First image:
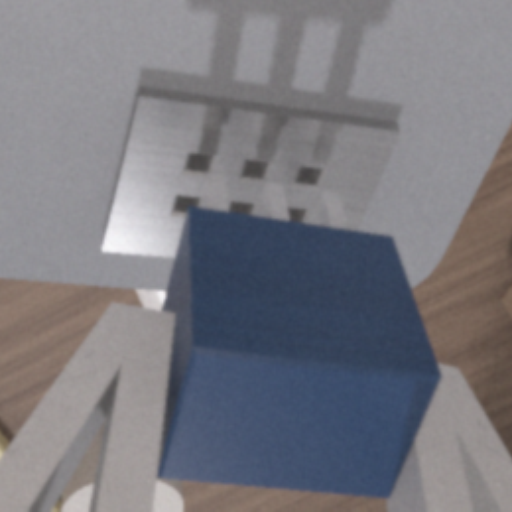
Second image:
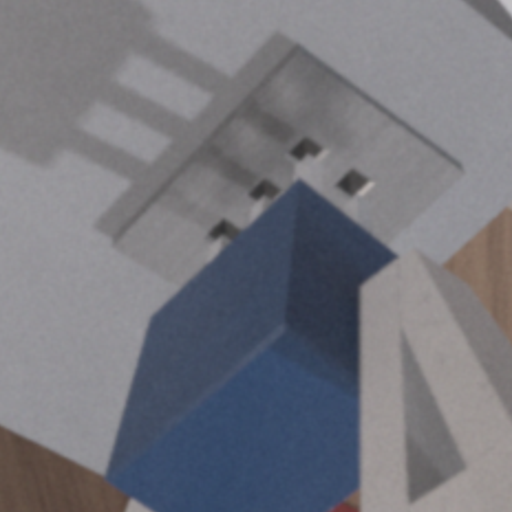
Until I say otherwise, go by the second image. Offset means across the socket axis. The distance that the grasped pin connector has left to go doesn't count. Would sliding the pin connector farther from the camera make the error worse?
No
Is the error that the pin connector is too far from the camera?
No
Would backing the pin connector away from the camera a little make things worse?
No
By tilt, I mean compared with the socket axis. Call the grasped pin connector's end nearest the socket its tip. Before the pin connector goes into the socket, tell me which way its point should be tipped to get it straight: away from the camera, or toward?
Toward
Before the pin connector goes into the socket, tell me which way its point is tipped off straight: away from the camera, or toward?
Away
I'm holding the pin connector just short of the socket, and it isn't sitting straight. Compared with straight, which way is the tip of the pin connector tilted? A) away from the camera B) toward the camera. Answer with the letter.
A
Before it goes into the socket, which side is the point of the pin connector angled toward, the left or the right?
It's angled toward the right.
